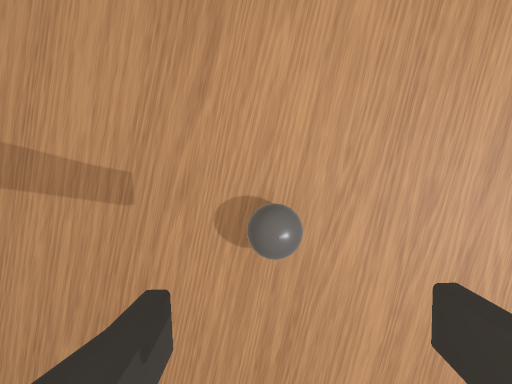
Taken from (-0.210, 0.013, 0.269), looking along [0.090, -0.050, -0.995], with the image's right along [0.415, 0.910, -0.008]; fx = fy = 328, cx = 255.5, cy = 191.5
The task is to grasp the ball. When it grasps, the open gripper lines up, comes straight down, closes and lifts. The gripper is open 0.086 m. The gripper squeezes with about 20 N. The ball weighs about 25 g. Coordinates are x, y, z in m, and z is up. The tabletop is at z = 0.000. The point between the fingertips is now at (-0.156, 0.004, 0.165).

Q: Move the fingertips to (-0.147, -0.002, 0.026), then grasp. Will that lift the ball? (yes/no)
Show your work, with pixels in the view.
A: Open fingertips: (218, 244) and (332, 241)
Their height above the table: 0.026 m
Way in: clear.
The fingers overlap it by 0.017 m from their tips.
Width at the pads: 0.041 m
Once gripped, the pads press on it about 10° from head-on.
Weight: about 25 g
Center of mass: (274, 231), 0.008 m horizontally from the middle of where it's gripped
The pads can hold that.
Answer: yes
